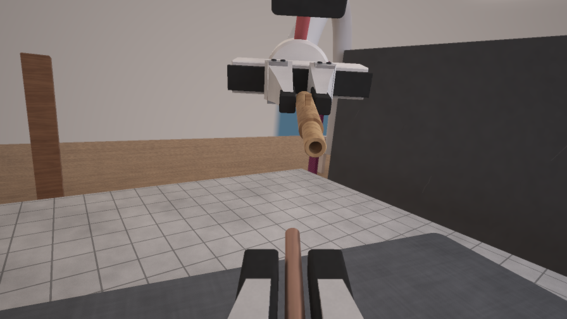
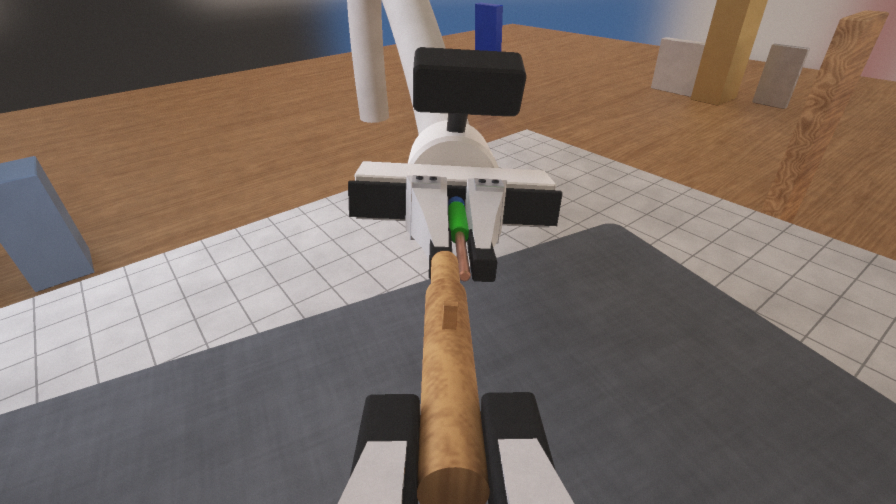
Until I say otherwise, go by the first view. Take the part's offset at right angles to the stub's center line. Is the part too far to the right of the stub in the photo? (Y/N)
Y

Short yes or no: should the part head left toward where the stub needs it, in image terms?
Yes

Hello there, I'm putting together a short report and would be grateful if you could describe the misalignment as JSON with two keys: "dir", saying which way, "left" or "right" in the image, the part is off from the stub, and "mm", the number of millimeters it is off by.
{"dir": "right", "mm": 13}

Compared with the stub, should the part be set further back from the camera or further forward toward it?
Further back

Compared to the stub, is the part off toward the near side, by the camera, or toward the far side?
Toward the near side, 19 mm.
